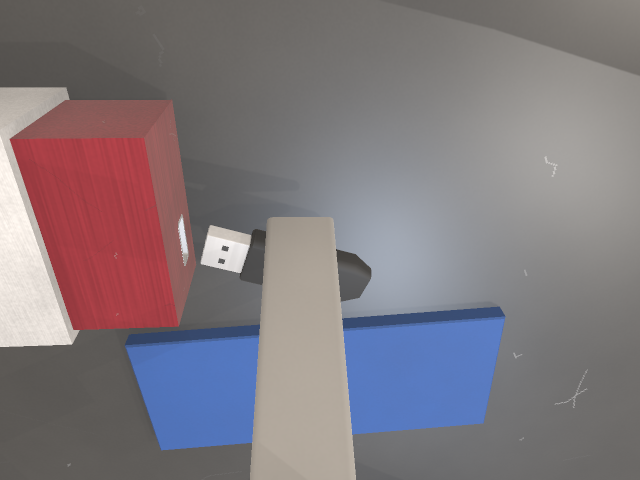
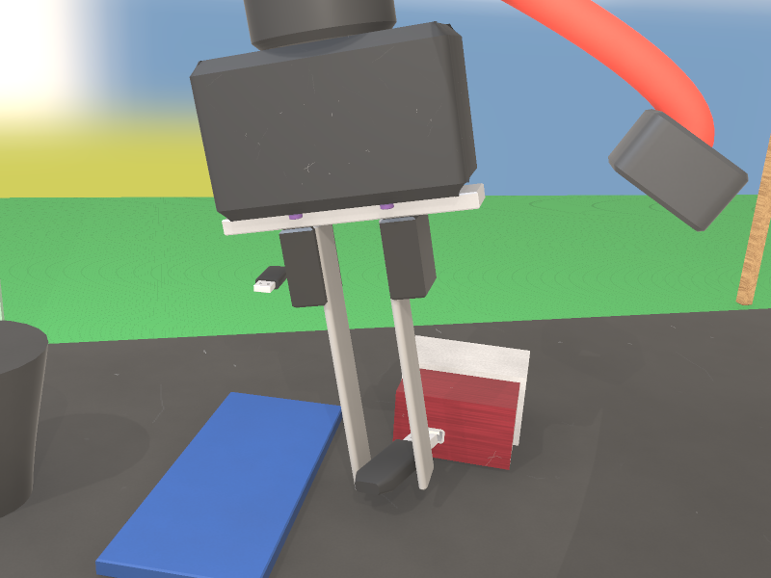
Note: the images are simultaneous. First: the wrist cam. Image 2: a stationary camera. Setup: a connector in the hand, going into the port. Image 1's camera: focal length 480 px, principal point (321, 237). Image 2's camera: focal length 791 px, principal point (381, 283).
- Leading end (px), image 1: (204, 244)
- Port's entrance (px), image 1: (183, 240)
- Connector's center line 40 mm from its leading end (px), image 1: (337, 276)
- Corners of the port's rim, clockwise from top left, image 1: (182, 216), (187, 254), (184, 263), (178, 225)
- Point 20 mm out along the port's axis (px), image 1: (254, 238)
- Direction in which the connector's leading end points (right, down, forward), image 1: [-0.95, -0.24, -0.21]
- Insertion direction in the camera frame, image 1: [-1.00, 0.02, -0.06]
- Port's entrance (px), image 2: (428, 434)
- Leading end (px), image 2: (425, 437)
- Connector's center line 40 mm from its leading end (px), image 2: (378, 477)
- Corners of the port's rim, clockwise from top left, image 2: (414, 427), (442, 431), (441, 441), (413, 437)
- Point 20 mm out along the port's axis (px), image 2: (420, 457)
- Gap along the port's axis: 6.2 mm
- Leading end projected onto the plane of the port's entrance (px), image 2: (427, 430)
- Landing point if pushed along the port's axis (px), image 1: (182, 245)
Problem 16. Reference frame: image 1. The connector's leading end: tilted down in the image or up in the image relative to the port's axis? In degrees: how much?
Up, 15°
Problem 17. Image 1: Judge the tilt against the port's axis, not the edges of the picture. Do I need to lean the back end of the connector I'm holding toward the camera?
Yes.
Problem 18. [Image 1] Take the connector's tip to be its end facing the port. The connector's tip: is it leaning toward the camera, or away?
toward
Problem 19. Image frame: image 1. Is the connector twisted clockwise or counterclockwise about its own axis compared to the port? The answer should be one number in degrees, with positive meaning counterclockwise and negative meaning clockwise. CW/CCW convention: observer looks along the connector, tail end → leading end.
12
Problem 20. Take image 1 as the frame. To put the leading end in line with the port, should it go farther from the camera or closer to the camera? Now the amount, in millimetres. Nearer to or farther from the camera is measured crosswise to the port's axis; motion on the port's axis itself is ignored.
Farther, 1.4 mm
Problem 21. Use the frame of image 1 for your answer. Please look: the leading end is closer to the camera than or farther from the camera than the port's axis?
Closer
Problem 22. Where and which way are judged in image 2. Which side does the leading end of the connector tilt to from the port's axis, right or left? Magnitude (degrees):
Right, 17°
